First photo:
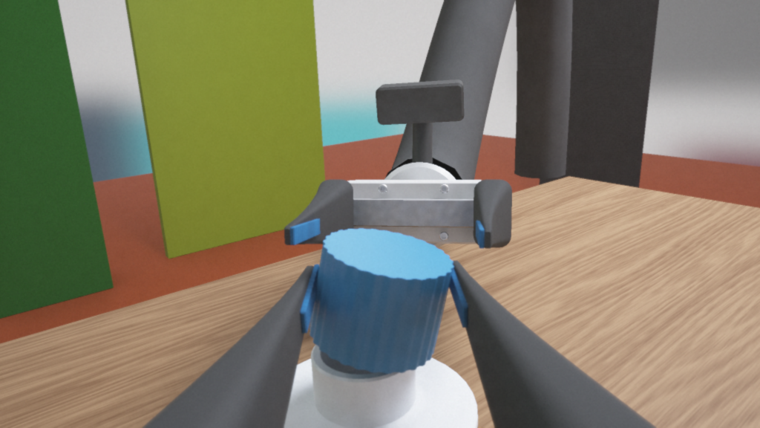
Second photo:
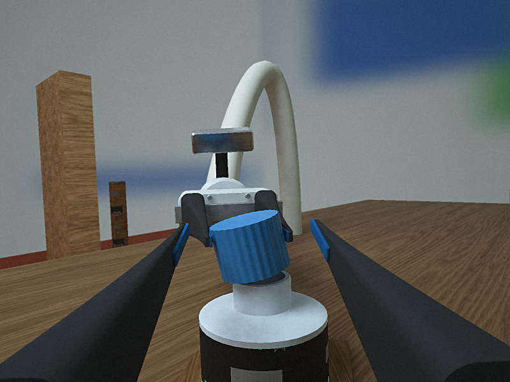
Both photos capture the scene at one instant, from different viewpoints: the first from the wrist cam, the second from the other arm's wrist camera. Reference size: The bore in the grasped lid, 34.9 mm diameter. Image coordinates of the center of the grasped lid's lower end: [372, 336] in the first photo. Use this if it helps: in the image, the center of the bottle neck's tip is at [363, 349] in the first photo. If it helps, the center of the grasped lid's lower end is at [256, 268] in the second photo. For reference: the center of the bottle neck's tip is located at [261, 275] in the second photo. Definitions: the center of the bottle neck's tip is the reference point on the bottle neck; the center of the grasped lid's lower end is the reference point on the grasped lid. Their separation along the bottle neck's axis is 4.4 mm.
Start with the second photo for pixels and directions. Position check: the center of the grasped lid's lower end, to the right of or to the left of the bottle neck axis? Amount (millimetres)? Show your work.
Lower end at [256, 268], bottle neck at [261, 275]
Gap along the axis ≈ 4.4 mm
Pushed straight on, it lands at [256, 276]
Its miss has a component of 5.2 px to the left
Scale that way ≈ 1.74 px/mm
Offset = 5.2 / 1.74 = 3.0 mm
=> left, 3.0 mm
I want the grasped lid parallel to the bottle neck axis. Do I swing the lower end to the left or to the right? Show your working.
Lower end at [256, 268]
20 mm back along its center line: [247, 235]
If it were straight, that would be at [254, 234]
The difference has a component of 7.2 px to the left
At about 1.76 px/mm, that's 7.2 / 1.76 = 4.1 mm
Its rear end leans asin(4.1 / 20) = 12° that way, so its lower end points to the right
=> left
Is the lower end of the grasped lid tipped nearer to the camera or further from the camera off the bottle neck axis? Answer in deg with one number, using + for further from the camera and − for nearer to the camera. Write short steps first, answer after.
If it were straight, the grasped lid would be seen about 74° from end-on
It's seen about 72° from end-on
Its rear end leans 74 - 72 = 2° nearer to the camera, so its lower end points further from the camera
=> 2
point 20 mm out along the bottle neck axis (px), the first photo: [360, 292]
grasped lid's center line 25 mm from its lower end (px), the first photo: [386, 264]
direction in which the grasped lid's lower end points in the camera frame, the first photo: [-0.18, 0.95, 0.27]
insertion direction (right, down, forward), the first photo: [0.03, 0.96, 0.29]
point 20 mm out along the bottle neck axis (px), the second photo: [260, 241]
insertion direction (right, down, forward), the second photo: [0.03, 1.00, 0.05]
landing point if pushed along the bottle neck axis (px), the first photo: [372, 348]
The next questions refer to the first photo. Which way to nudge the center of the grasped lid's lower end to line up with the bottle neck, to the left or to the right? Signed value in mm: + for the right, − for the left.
-3.1
